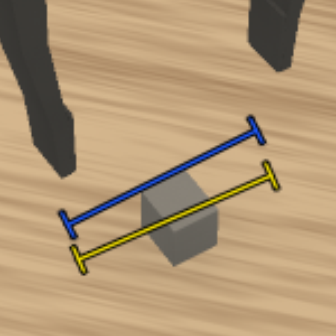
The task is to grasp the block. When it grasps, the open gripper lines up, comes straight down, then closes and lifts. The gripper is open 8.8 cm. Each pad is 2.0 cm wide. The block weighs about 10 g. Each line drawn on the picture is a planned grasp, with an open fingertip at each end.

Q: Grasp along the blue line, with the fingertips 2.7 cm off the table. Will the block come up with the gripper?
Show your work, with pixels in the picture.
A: Open fingertips: [67, 224] and [256, 130]
Way in: clear.
Between the pads: nothing. They close 0.5 cm short of it.
Answer: No
